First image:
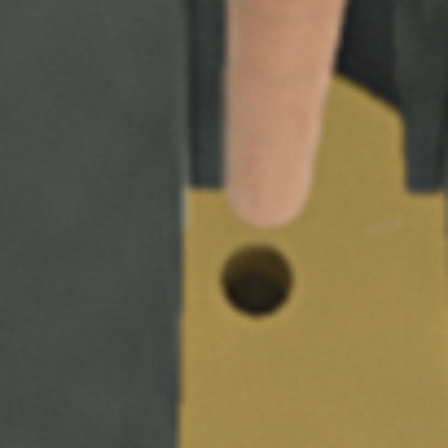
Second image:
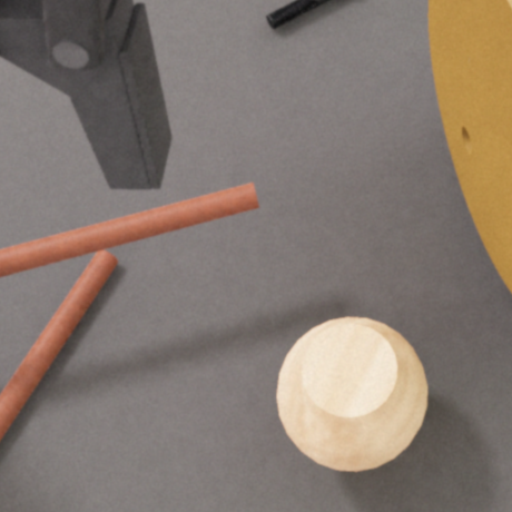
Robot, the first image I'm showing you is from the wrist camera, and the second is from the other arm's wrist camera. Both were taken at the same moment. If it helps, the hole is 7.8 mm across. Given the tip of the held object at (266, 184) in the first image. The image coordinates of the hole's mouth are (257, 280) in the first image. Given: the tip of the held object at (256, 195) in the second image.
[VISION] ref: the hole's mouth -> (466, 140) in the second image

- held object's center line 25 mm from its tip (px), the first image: (272, 123)
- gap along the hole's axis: 59.4 mm
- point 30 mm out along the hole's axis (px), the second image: (362, 168)
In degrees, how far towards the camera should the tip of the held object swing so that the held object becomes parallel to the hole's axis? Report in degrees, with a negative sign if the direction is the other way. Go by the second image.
0
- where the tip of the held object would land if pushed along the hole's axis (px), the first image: (256, 286)
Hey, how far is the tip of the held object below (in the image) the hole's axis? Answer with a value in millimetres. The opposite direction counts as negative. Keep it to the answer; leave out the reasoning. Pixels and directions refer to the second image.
-0.3
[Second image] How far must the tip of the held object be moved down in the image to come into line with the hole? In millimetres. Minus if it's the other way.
0.3
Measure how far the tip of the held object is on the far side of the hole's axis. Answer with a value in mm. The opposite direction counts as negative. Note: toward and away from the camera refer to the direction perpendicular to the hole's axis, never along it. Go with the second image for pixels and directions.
-0.6
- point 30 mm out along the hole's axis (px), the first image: (261, 234)
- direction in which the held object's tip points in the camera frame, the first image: [0.01, 0.39, 0.92]
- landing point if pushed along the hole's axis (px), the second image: (466, 139)
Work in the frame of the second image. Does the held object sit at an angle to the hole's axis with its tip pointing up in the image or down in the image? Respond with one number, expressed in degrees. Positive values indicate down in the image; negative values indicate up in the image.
0
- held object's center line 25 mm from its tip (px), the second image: (163, 219)
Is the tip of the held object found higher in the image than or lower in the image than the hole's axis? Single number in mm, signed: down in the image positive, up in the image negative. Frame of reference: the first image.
0.6
